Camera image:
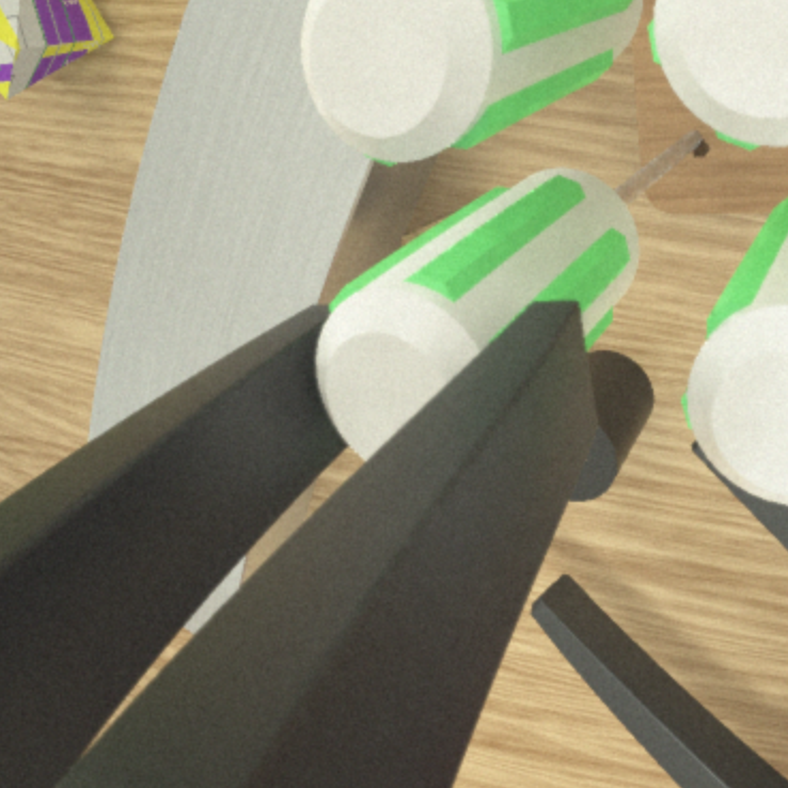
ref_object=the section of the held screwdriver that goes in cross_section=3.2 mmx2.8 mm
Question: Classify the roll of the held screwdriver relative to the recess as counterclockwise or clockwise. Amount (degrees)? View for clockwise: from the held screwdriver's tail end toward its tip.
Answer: Hard to tell from this view: probably between 3 deg clockwise and 28 deg counterclockwise. I'd look again from closer, or from another side.
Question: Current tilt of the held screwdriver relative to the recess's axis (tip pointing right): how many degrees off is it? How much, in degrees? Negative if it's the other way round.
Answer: 1
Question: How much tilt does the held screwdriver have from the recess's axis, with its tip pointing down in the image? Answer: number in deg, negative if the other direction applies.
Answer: 1
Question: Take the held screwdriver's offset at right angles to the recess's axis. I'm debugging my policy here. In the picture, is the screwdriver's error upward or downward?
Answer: Upward
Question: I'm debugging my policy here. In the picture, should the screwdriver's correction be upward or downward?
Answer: Downward
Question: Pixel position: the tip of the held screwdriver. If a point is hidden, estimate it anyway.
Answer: (694, 137)
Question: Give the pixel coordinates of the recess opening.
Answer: (699, 148)
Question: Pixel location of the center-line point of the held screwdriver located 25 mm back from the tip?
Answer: (656, 168)
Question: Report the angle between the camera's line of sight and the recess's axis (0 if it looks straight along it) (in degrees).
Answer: 19
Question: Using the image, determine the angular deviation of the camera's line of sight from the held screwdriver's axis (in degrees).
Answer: 19
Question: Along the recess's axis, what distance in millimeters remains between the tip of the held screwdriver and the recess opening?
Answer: 0 mm
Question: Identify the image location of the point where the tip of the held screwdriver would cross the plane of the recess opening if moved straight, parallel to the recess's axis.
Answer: (695, 137)
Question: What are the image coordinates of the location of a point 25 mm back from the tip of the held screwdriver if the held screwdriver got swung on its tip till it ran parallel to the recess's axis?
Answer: (658, 170)
